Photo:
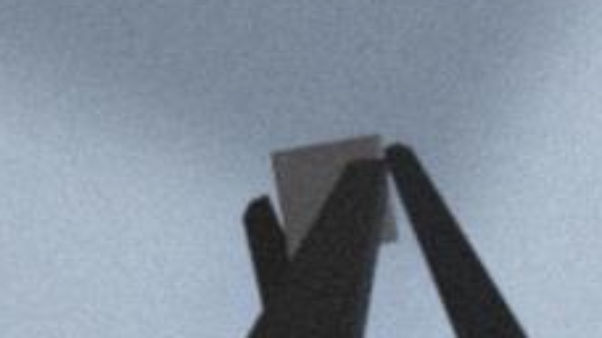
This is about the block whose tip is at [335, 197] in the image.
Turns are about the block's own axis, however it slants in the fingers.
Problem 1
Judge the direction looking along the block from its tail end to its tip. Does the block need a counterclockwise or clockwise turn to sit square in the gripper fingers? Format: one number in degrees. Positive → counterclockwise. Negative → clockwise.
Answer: -12
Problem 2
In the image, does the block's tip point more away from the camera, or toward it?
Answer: toward
